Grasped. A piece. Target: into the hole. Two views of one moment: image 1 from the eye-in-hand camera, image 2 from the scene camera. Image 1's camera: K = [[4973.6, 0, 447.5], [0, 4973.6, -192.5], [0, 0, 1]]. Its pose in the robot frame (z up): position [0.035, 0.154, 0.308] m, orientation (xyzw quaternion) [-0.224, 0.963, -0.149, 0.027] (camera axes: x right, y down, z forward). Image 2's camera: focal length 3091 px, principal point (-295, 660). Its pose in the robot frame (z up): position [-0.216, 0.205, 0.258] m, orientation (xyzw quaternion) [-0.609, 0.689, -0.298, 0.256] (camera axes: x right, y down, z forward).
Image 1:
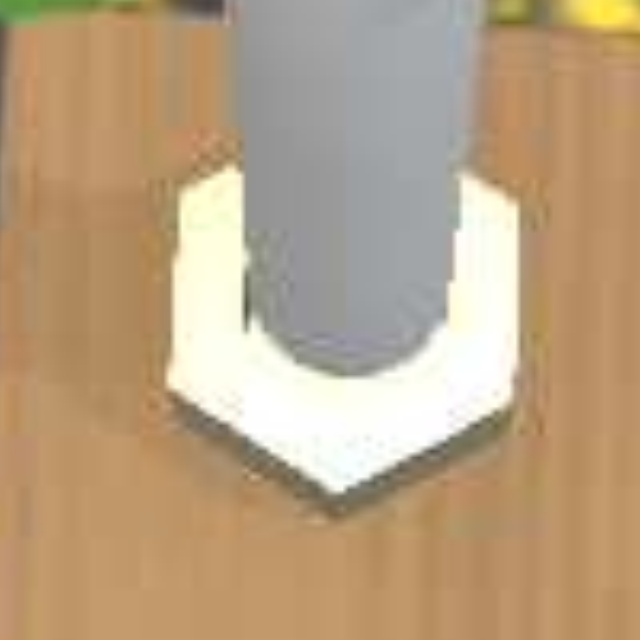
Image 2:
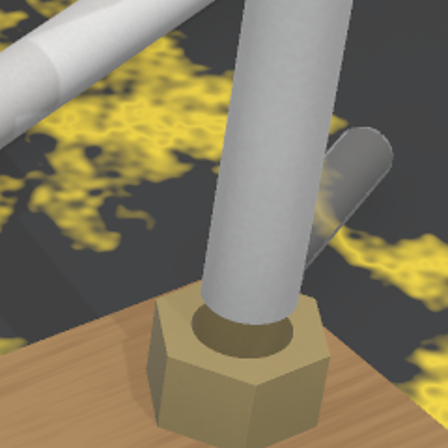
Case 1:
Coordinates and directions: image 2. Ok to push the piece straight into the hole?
Yes. It's lined up and straight, so guide it straight in.

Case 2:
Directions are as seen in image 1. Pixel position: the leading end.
(350, 277)

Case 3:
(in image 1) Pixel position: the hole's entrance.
(345, 296)

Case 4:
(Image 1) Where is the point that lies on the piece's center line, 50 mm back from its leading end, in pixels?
(353, 48)

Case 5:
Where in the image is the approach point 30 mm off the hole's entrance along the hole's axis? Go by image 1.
(343, 173)

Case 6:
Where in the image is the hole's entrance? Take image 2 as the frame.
(242, 327)

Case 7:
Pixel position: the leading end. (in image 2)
(249, 294)

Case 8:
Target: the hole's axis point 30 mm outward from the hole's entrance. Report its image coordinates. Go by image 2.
(278, 109)

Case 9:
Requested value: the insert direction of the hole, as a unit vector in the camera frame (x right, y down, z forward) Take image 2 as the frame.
[-0.01, 0.72, 0.69]

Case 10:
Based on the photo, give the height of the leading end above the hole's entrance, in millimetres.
5 mm

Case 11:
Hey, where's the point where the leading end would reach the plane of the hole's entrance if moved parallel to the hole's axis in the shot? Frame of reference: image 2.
(243, 328)

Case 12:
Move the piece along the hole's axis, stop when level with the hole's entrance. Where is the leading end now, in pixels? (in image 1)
(350, 296)
